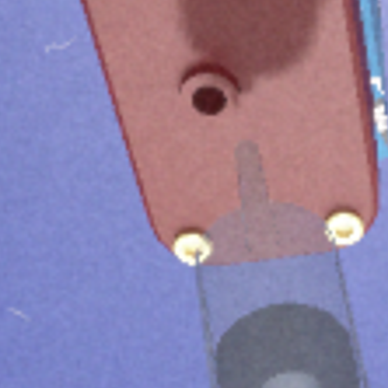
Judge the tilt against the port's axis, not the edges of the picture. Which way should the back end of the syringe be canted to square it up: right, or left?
It should be canted left.
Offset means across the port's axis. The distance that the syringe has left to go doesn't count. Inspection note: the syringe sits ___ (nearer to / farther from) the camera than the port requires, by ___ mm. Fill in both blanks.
Farther from, 2.2 mm
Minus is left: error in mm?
4.9 mm
